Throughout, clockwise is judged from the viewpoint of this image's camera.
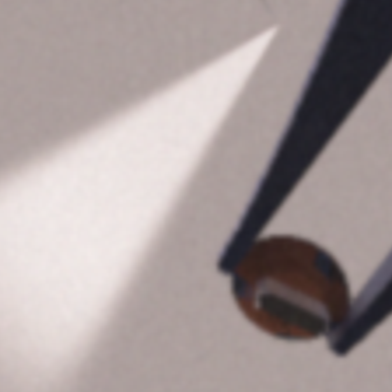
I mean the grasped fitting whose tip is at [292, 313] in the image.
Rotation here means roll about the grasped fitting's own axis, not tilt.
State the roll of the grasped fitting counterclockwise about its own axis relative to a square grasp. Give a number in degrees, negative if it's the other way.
10
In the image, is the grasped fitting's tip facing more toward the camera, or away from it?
toward
